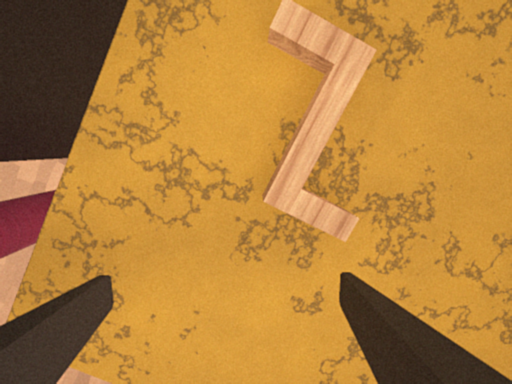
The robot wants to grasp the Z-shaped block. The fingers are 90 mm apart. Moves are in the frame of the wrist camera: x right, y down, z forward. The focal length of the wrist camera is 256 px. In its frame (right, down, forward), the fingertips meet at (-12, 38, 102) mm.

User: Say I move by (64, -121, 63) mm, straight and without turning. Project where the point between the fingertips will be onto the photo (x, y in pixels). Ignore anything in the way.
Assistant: (337, 64)

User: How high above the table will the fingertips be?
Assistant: 37 mm

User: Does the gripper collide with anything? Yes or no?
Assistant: No

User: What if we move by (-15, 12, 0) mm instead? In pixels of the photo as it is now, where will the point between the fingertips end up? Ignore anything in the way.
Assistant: (188, 318)

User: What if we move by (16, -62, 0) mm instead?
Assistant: (267, 132)

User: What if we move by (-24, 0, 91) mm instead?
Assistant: (208, 242)
